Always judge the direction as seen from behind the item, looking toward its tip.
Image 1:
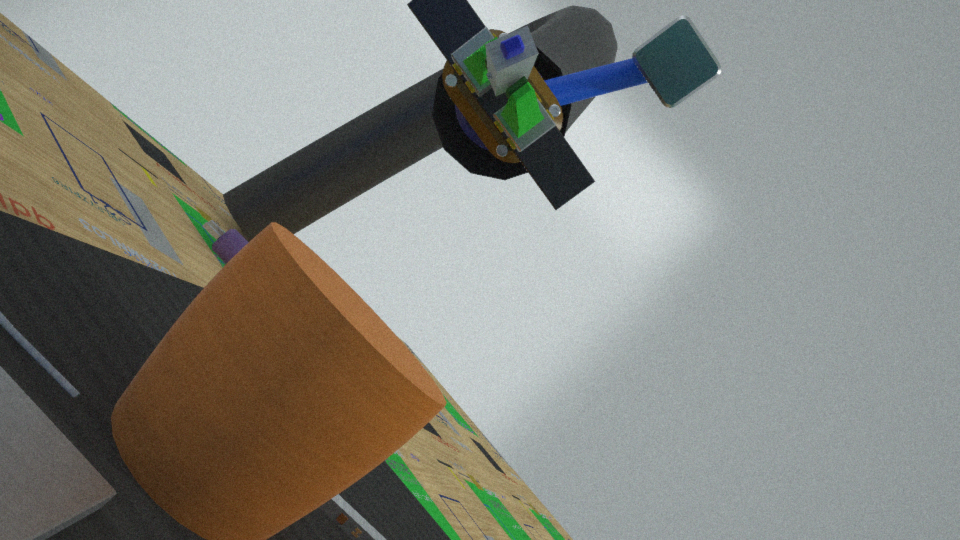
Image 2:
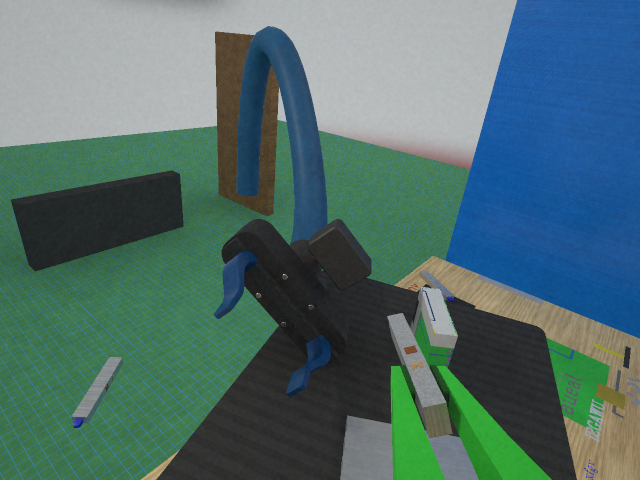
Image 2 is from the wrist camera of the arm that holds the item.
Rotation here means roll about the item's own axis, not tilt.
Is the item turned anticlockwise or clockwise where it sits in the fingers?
Anticlockwise

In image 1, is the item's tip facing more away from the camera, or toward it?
Toward
